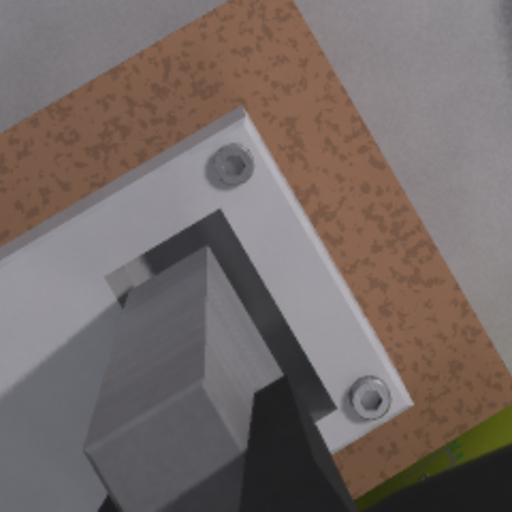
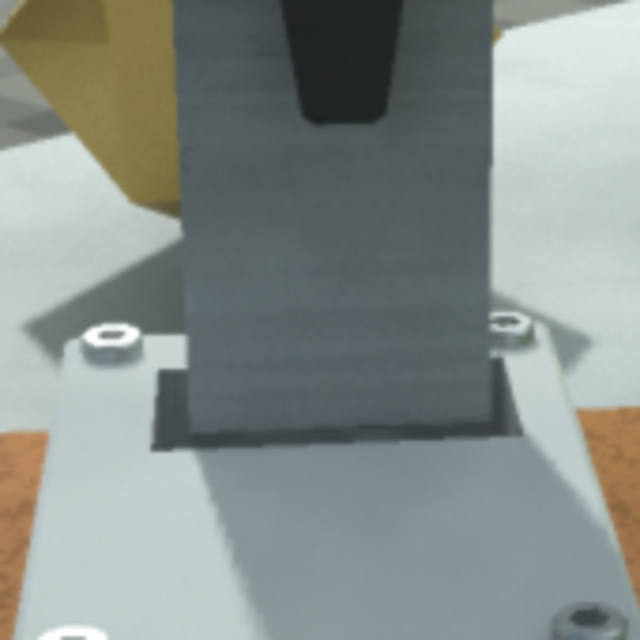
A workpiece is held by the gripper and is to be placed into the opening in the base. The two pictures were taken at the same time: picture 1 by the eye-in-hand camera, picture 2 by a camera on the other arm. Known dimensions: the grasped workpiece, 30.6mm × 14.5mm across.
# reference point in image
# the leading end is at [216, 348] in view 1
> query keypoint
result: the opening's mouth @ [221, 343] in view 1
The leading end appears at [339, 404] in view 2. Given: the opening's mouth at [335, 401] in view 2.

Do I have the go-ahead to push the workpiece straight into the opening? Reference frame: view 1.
Yes. It's lined up and straight, so guide it straight in.
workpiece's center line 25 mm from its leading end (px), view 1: [217, 413]
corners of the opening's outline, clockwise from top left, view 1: [103, 276], [220, 207], [337, 409], [222, 478]
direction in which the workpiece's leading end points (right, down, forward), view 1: [-0.04, 0.01, 1.00]
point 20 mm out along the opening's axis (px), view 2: [332, 222]
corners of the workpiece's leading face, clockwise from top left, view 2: [198, 384], [472, 374], [484, 424], [196, 435]
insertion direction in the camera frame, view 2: [-0.02, 0.94, 0.33]
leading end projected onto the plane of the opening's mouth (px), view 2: [339, 405]
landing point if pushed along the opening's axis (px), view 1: [216, 348]
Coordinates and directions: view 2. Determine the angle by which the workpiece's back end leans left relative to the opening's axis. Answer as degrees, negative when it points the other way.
0.0
